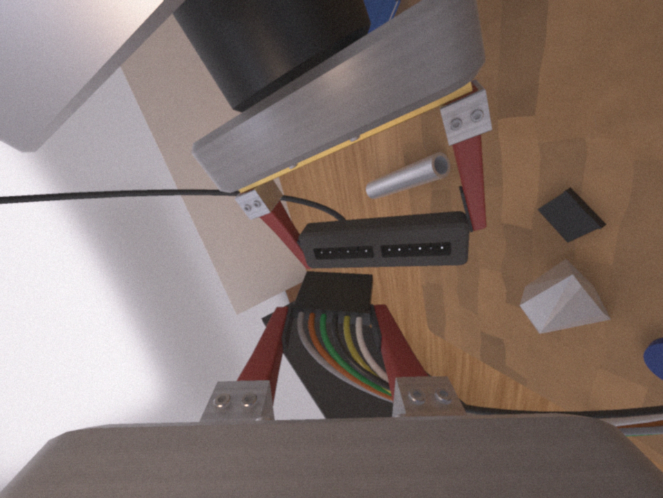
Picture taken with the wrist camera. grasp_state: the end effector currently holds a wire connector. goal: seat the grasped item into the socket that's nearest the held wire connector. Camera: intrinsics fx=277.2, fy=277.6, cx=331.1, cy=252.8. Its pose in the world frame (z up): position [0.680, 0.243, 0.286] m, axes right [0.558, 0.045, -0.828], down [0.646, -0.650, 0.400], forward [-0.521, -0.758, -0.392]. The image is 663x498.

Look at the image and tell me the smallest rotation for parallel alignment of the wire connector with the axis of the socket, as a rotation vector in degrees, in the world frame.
[-2, -3, 3]

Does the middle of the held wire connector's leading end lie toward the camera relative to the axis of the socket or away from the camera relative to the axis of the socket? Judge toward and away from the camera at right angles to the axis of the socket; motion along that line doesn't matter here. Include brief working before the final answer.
Leading end at (339, 277), socket at (342, 253)
Gap along the axis ≈ 21.8 mm
Pushed straight in, it lands at (347, 256)
Its miss has a component of 1.6 px away from the camera
Scale that way ≈ 1.24 px/mm
Offset = 1.6 / 1.24 = 1.3 mm
So: away

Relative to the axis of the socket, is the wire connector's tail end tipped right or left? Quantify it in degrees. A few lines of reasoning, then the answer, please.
Leading end at (339, 277)
20 mm back along its center line: (332, 303)
If it were straight, that would be at (330, 301)
The difference has a component of 2.7 px right
At about 1.9 px/mm, that's 2.7 / 1.9 = 1.4 mm
Its tail end leans asin(1.4 / 20) = 4° that way, so its leading end points left
So: right, 4°

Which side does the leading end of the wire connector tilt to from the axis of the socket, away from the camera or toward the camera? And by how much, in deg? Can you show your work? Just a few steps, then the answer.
If it were straight, the wire connector would be seen about 42° from end-on
It's seen about 45° from end-on
Its tail end leans 45 - 42 = 3° away from the camera, so its leading end points toward the camera
So: toward, 3°

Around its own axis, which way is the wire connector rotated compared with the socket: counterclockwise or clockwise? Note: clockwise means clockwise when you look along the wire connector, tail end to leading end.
clockwise

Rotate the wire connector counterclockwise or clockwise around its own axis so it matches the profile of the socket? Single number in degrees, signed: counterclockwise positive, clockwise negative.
7

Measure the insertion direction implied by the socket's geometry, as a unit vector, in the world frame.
[-0.63, -0.22, -0.74]

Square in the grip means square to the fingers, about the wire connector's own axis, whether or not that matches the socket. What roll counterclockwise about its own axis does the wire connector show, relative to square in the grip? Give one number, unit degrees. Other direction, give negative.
6

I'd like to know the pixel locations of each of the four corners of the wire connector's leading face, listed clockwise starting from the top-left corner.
(306, 270), (373, 273), (373, 284), (308, 280)

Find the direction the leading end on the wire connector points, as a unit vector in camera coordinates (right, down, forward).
[0.19, -0.62, 0.76]
